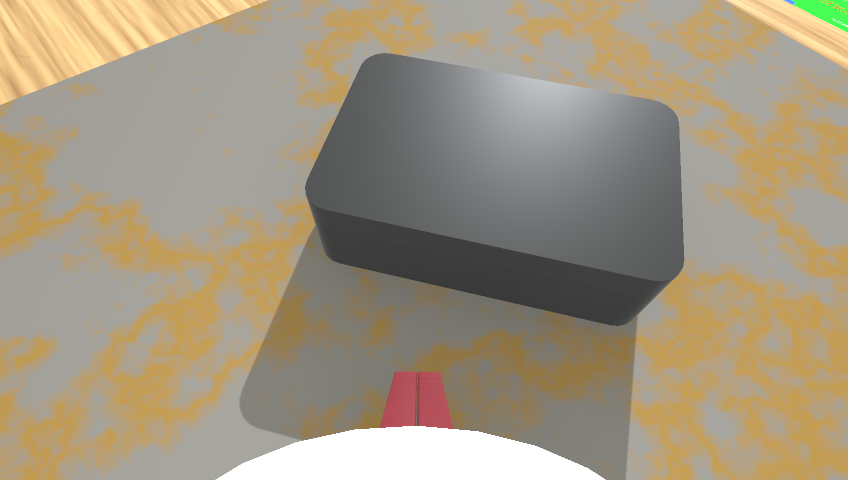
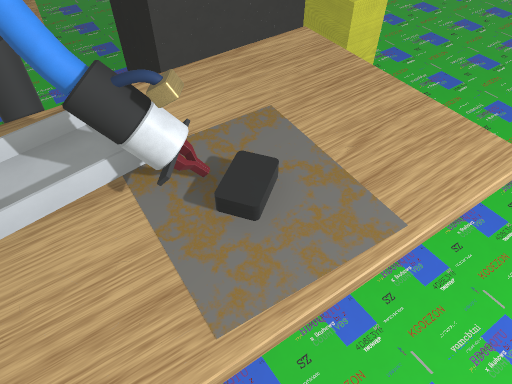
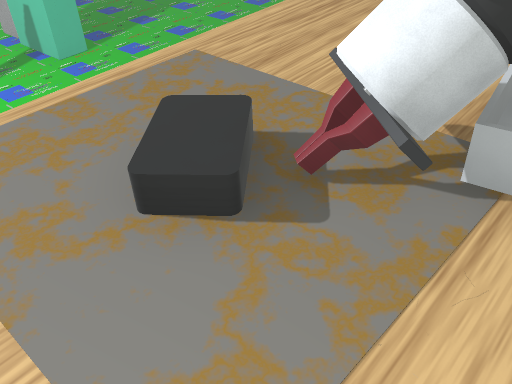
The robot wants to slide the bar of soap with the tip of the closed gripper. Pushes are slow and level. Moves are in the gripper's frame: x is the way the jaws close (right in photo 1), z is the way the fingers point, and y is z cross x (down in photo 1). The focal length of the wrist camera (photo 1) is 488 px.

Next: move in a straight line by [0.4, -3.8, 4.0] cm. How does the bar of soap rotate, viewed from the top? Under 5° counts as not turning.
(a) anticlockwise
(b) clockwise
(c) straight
b

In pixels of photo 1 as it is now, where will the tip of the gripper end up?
[434, 200]

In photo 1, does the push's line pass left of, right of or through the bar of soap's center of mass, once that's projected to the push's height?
Left of it
